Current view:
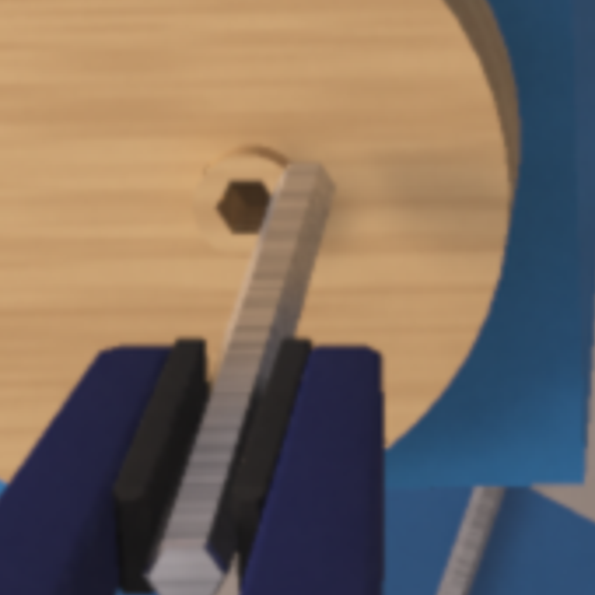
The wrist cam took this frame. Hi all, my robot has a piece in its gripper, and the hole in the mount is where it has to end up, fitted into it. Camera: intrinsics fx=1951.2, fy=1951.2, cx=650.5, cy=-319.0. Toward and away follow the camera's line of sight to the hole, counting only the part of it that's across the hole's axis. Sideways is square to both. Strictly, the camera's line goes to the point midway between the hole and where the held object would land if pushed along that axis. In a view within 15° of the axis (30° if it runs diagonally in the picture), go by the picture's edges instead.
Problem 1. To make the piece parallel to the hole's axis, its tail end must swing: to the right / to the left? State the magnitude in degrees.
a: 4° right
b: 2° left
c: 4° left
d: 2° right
c

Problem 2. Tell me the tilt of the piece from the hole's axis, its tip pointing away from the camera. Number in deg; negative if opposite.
-4

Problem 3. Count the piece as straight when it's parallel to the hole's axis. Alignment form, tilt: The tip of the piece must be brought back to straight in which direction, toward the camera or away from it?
The tip must be brought back 4° away from the camera.

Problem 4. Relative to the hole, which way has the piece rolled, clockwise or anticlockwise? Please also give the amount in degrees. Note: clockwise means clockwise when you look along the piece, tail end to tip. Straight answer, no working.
clockwise, 1°

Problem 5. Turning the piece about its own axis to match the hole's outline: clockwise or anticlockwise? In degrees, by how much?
anticlockwise, 1°

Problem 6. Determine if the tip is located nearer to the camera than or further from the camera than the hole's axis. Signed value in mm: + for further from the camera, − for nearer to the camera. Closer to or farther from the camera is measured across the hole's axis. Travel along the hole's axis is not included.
-4.5
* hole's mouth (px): x=247, y=207
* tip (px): x=306, y=184
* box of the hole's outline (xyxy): [216, 180, 277, 234]
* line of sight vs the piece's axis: 28°
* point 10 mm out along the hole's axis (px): x=216, y=265
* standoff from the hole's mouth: 2.4 mm
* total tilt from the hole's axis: 5°
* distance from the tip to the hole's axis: 5.4 mm
